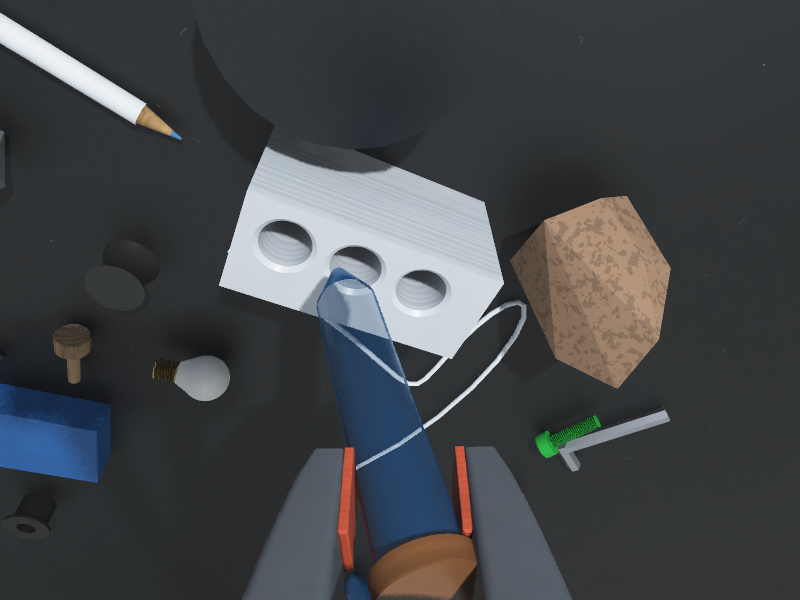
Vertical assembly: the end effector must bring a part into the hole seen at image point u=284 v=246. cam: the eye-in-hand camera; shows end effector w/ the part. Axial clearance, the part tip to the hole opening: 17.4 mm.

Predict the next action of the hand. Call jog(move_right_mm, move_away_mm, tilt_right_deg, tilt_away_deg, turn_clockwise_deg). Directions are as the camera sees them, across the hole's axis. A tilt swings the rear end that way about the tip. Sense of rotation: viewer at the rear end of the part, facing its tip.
jog(-19.0, 6.5, -13, 5, 0)
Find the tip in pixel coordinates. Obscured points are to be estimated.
(337, 273)
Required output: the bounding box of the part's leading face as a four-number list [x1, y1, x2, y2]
[330, 267, 344, 279]
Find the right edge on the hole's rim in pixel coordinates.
(311, 252)
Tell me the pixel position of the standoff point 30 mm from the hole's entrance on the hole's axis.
(269, 301)
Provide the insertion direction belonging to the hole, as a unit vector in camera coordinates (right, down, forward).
[0.00, -0.63, 0.78]
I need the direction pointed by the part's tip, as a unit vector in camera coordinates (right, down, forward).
[-0.25, -0.60, 0.76]
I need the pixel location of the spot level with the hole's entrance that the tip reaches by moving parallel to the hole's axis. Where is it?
(341, 243)
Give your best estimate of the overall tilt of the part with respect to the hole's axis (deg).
14.1 degrees
